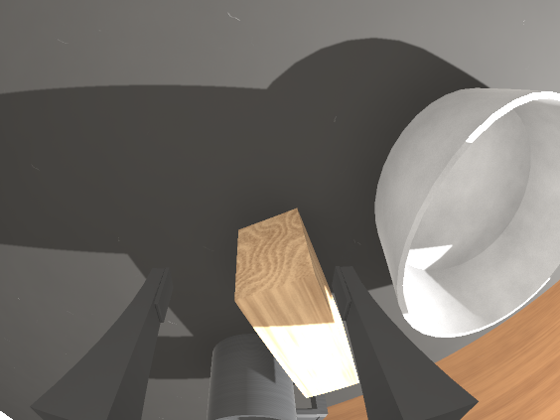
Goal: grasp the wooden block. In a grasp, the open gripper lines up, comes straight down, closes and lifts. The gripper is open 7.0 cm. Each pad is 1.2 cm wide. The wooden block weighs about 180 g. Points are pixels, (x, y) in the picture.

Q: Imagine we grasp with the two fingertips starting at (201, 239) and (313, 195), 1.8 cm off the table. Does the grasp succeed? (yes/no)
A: no
